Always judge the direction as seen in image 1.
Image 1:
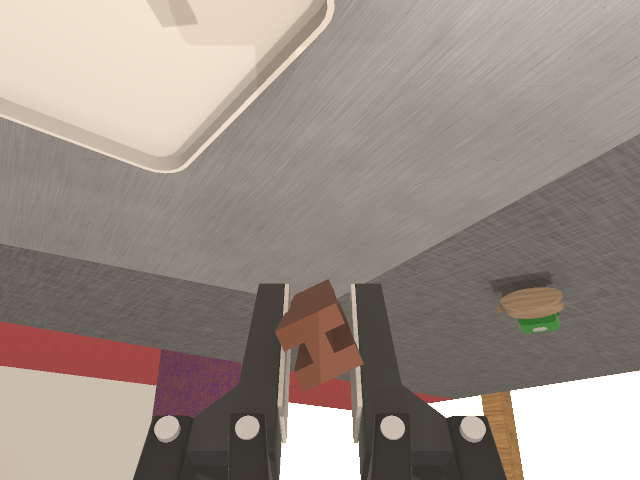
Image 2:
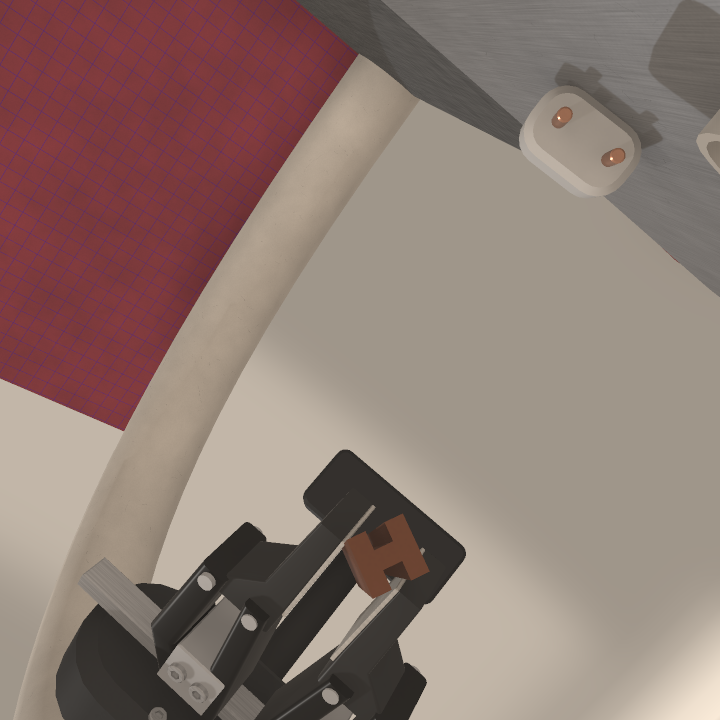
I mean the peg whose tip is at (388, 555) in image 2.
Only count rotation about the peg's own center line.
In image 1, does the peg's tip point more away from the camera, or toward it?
Away
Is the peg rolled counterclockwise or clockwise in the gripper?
Counterclockwise
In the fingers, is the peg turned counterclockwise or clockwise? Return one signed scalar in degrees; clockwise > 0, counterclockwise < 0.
-25
